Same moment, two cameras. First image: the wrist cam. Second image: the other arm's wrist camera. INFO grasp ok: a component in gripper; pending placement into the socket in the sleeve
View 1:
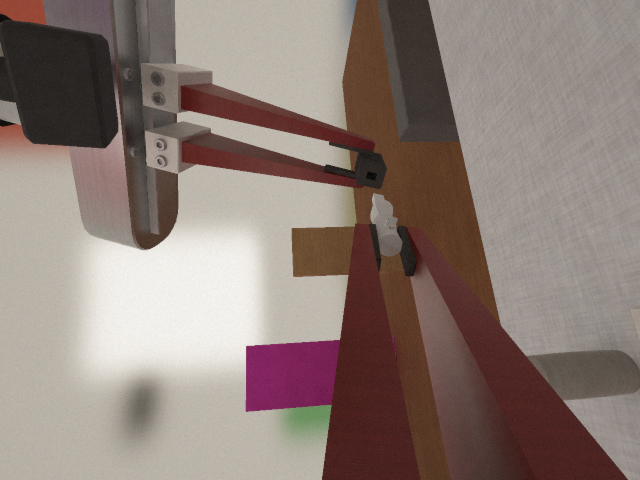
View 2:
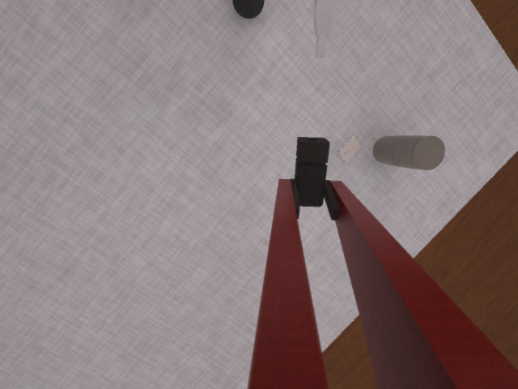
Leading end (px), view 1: (377, 197)
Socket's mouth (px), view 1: (371, 176)
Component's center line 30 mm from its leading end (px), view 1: (387, 234)
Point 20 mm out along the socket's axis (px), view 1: (375, 191)
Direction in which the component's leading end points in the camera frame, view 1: [0.04, -0.50, 0.86]
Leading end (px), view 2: (319, 57)
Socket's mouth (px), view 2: (312, 139)
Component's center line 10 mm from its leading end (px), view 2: (323, 20)
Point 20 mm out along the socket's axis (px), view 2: (318, 77)
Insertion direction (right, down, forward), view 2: [-0.02, 0.93, 0.37]
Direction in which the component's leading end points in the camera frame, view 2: [-0.03, 0.93, 0.37]
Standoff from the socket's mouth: 26.0 mm
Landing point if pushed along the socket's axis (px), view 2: (312, 139)
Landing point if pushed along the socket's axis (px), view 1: (371, 175)
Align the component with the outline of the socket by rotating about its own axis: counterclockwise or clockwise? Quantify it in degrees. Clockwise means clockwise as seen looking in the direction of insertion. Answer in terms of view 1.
Unclear from this view: probably between 13° clockwise and 15° counterclockwise. I'd look again from closer, or from another side.
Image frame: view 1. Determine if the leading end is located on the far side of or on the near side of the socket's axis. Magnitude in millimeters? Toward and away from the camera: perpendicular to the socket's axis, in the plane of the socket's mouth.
Near side, 0.1 mm
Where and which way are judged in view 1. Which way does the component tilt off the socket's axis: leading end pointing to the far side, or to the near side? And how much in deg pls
0°
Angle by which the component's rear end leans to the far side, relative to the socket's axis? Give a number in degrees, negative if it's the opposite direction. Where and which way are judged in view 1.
0
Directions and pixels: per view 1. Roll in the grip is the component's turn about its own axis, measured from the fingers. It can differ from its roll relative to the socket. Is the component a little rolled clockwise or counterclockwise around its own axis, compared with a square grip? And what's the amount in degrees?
Unclear from this view: probably between 22° clockwise and 6° counterclockwise. I'd look again from closer, or from another side.
